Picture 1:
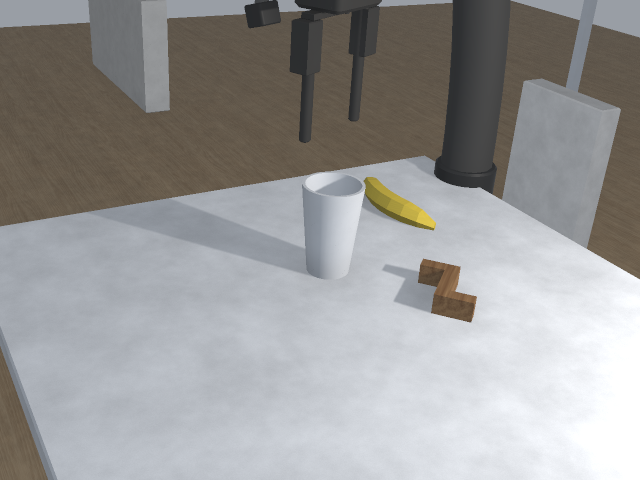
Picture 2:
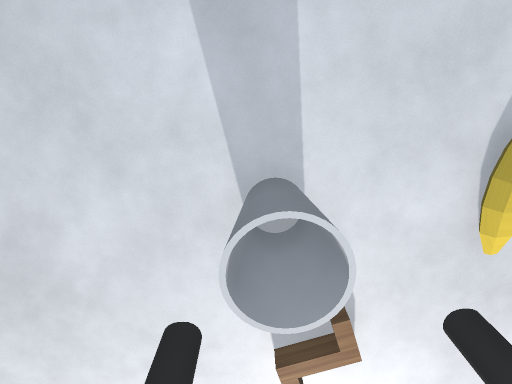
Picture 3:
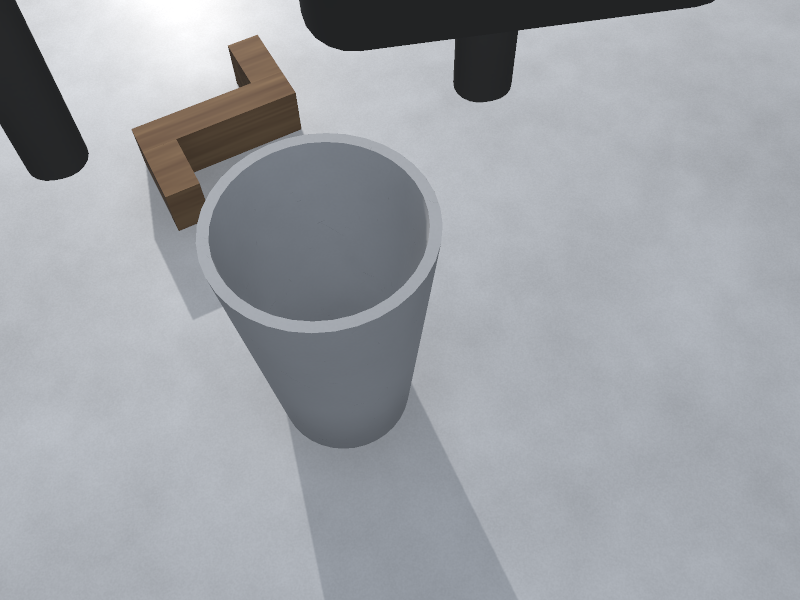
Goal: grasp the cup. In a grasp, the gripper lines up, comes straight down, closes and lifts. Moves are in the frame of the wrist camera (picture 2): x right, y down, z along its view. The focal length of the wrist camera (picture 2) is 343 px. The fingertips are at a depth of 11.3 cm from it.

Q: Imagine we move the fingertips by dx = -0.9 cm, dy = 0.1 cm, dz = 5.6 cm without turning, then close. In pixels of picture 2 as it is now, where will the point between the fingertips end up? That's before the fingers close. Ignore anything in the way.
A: (281, 283)

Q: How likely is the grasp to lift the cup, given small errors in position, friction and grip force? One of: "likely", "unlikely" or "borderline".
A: unlikely

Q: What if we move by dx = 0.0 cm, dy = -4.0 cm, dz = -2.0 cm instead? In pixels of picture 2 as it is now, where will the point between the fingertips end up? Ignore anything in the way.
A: (335, 207)

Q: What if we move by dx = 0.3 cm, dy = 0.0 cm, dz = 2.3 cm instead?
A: (316, 303)

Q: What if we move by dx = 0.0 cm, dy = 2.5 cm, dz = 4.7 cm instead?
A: (301, 341)

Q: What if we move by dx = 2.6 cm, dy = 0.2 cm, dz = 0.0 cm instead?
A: (401, 332)

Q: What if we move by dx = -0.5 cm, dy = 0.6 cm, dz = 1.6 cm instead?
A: (300, 324)

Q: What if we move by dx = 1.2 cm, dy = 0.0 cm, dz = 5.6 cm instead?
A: (324, 281)
